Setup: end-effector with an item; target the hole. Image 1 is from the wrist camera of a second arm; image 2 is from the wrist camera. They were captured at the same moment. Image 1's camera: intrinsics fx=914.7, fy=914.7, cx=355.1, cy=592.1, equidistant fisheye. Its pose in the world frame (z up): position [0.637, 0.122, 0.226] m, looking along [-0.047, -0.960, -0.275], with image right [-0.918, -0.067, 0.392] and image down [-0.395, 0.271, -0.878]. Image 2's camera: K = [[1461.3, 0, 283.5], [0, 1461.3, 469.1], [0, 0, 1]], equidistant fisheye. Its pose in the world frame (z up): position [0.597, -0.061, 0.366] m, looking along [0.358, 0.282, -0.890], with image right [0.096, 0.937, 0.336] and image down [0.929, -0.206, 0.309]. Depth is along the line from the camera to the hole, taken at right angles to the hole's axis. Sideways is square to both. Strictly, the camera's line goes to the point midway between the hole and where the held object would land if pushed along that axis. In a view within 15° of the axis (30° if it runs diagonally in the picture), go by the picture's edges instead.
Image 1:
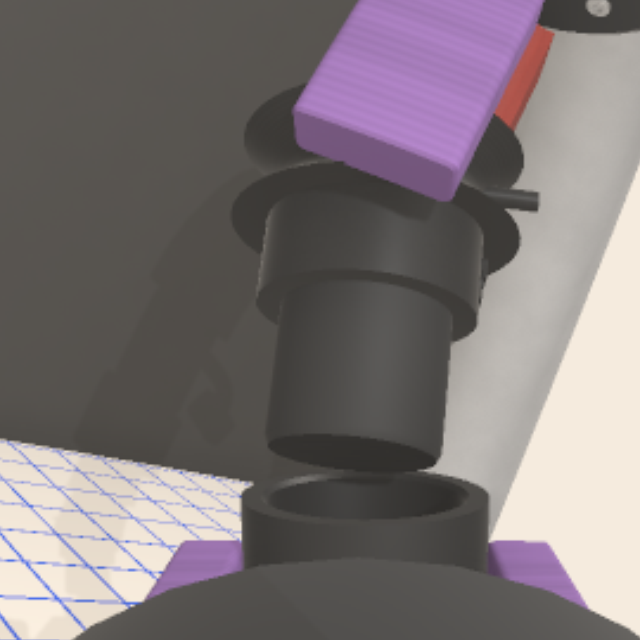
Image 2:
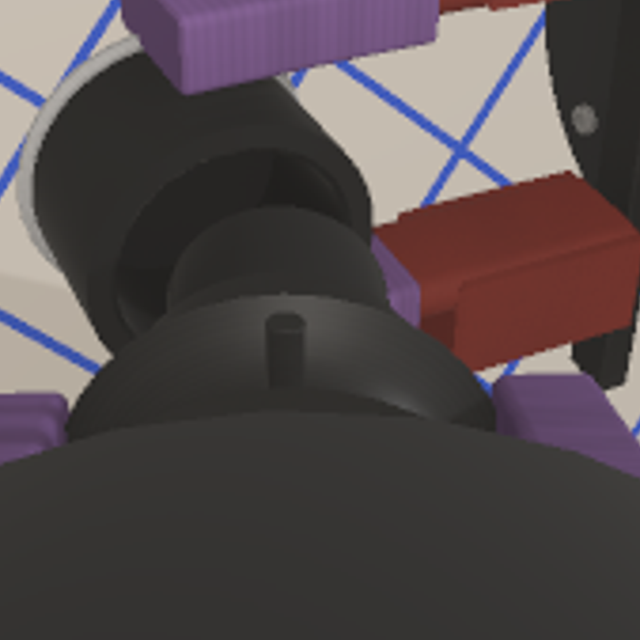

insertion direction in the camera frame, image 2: [-0.41, -0.63, 0.66]
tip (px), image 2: (277, 298)
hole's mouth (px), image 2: (234, 262)
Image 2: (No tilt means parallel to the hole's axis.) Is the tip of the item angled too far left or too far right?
Too far right
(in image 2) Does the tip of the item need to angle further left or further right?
Further left
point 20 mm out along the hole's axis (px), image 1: (365, 359)
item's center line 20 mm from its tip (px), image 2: (280, 397)
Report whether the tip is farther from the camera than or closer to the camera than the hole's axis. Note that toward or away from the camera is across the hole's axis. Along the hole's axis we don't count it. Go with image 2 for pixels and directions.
farther
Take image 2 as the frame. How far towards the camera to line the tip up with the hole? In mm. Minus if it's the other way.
2.9
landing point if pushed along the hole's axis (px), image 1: (352, 497)
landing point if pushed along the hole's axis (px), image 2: (256, 269)
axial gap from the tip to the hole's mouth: 6.3 mm
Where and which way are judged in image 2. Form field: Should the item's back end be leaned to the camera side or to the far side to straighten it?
The back end should be leaned 16° to the far side.
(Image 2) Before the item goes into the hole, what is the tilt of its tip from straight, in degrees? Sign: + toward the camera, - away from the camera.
-16°
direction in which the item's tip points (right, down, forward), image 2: [-0.02, -0.62, 0.78]
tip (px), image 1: (352, 454)
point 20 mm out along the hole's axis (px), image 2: (304, 359)
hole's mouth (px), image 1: (365, 493)
